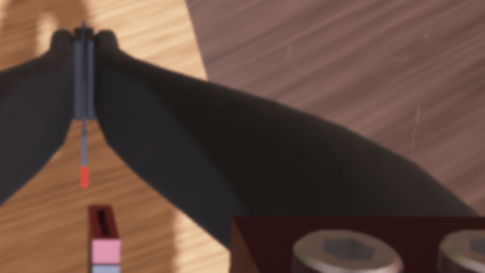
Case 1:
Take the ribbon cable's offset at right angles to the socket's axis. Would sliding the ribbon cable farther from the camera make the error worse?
No

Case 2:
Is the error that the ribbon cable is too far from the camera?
No

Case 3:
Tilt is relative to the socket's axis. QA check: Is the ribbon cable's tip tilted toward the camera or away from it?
The tip is tilted 13° toward the camera.

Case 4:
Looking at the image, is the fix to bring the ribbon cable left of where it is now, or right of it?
The fix is to bring it right.
